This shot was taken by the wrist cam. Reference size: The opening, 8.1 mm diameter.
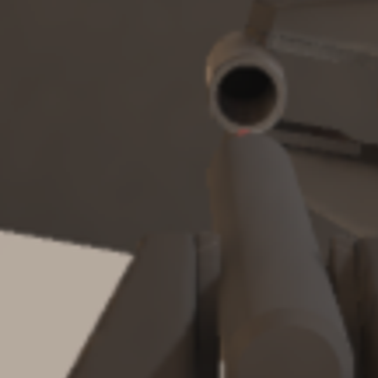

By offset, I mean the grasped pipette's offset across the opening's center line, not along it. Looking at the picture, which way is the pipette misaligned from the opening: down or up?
Down
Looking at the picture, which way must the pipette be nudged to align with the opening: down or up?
Up
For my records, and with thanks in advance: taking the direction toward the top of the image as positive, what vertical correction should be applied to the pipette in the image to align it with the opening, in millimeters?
+2.6 mm
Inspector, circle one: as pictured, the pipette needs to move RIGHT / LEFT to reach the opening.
Right
